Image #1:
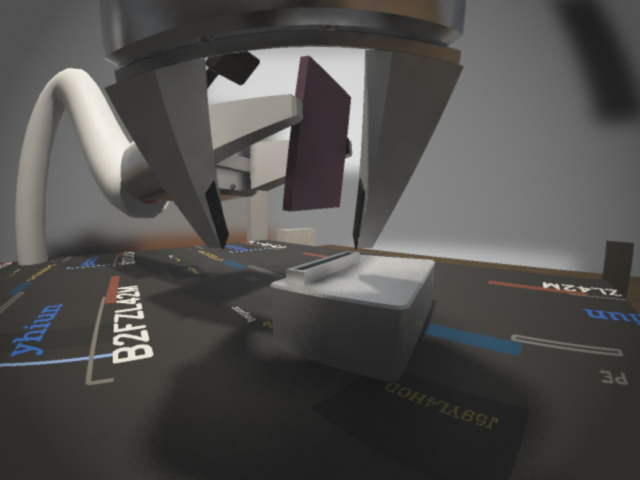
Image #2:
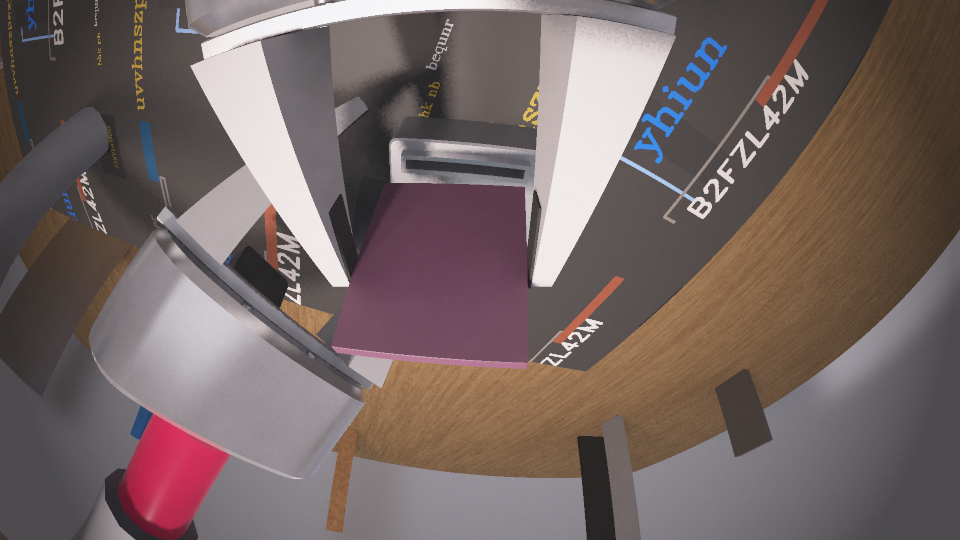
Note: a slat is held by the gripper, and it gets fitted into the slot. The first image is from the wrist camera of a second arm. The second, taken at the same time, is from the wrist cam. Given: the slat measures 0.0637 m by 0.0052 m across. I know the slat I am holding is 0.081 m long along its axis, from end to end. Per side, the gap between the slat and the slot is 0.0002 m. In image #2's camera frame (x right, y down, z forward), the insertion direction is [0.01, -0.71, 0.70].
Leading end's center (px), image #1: (316, 208)
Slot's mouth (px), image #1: (329, 259)
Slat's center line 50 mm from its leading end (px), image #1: (325, 125)
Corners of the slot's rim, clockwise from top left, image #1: (293, 269), (347, 252), (354, 252), (302, 270)
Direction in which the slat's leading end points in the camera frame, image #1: [-0.11, 0.97, 0.20]
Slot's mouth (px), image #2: (465, 168)
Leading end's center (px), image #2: (453, 187)
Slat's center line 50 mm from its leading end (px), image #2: (437, 279)
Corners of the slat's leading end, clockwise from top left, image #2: (385, 182), (524, 186), (523, 195), (387, 191)
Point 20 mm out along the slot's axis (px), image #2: (463, 188)
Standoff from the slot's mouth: 30.9 mm
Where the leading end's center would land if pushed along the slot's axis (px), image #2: (457, 157)
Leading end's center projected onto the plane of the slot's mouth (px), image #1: (316, 259)
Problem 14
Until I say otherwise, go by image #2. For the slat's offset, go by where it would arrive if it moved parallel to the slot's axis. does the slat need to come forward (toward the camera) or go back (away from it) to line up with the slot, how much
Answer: back, 6.3 mm
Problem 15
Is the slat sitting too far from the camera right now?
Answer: No
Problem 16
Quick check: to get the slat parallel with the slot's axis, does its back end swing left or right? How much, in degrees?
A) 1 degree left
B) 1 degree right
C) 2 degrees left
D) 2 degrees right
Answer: D
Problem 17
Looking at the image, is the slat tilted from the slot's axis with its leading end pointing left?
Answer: No
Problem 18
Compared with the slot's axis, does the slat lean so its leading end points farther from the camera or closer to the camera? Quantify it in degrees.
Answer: Closer, 9 degrees
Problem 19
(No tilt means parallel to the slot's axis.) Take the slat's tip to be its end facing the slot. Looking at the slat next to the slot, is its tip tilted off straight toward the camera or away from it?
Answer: Its tip is tilted off toward the camera.
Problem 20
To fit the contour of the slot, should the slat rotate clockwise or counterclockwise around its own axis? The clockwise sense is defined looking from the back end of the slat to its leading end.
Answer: Clockwise
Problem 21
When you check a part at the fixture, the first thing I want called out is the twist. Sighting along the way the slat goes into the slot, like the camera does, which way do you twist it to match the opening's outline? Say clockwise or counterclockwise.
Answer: clockwise
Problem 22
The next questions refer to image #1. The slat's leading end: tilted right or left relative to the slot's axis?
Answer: Left
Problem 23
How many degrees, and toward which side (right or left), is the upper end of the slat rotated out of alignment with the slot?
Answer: 7° to the right
